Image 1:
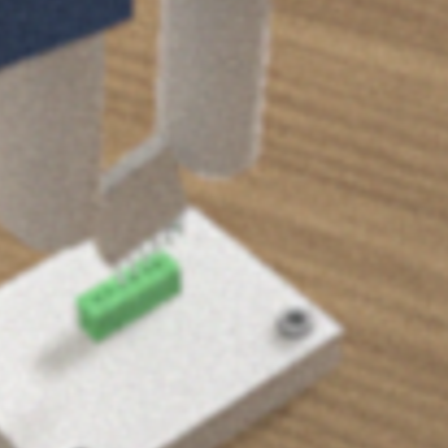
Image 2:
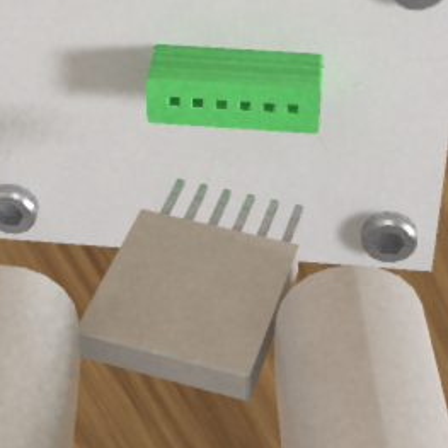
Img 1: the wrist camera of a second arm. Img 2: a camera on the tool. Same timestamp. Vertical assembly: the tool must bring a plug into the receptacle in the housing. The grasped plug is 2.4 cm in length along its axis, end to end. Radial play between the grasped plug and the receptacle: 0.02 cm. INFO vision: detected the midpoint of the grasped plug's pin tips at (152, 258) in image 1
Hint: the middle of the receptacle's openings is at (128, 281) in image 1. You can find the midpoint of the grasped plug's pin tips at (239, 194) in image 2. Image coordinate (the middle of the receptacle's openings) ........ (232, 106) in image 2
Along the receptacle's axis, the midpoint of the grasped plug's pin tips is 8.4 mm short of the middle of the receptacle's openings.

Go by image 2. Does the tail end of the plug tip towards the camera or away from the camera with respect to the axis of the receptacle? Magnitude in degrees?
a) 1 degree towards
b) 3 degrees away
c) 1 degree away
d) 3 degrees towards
b
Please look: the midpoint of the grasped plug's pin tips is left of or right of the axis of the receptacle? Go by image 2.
right
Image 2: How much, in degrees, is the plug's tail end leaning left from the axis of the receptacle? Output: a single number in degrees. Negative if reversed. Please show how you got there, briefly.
Leading end at (239, 194)
20 mm back along its center line: (175, 334)
If it were straight, that would be at (222, 335)
The difference has a component of 46.6 px left
At about 11.09 px/mm, that's 46.6 / 11.09 = 4.2 mm
Its tail end leans asin(4.2 / 20) = 12° that way, so its leading end points right
=> 12
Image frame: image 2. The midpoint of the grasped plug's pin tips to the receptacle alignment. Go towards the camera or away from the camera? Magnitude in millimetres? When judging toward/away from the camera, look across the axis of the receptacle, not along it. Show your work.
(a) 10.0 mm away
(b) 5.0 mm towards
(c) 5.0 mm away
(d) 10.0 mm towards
Image 2: leading end at (239, 194), receptacle at (232, 106)
Image 1: leading end at (152, 258), receptacle at (128, 281)
Let g be the gap along the axis, d the offset away from image 2's camera, and s the offset to the right in image 2
s ≈ 1.9 mm
In image 2 it looks 8.9 mm out along the axis: 0.58 g + 0.82 d - 0.01 s = 8.9
In image 1 it looks 3.4 mm out along the axis: 0.7 g - 0.62 d + 0.36 s = 3.4
Solving: g = 8.3 mm, d = 5.0 mm
=> b
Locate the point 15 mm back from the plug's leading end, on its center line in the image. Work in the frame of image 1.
(134, 203)
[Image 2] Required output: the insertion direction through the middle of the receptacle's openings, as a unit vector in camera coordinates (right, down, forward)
[0.12, -0.51, 0.85]
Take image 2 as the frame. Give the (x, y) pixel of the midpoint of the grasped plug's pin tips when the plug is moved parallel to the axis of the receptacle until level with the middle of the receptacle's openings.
(245, 146)
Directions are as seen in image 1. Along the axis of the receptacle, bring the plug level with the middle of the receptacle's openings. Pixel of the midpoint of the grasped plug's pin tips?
(154, 293)
